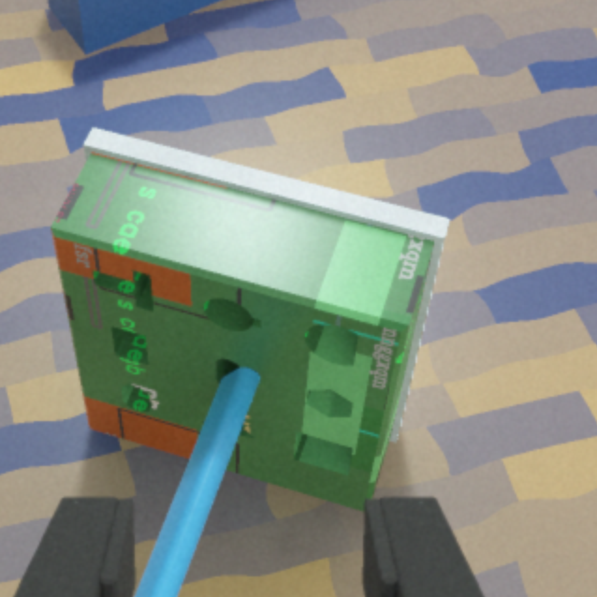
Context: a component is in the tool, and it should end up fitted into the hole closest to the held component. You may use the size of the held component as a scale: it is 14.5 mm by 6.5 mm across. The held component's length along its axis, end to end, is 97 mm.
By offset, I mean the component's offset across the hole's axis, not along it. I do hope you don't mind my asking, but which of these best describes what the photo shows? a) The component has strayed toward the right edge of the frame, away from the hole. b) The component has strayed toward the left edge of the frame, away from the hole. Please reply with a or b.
a

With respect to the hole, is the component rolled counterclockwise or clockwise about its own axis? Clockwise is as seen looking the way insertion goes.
Clockwise

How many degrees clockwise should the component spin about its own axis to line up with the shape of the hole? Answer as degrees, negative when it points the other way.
-32
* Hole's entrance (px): [228, 374]
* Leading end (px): [240, 378]
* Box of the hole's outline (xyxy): [215, 358, 240, 389]
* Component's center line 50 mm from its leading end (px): [176, 544]
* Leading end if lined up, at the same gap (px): [228, 374]
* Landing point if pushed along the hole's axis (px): [241, 378]
